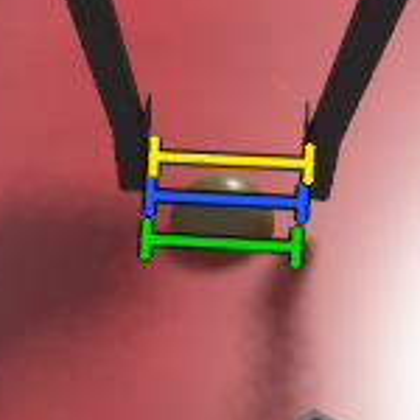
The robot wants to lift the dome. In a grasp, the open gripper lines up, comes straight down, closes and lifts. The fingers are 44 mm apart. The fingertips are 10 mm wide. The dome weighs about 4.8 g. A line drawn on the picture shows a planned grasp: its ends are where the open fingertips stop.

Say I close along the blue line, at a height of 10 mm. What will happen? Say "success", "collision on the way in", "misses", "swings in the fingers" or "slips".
slips
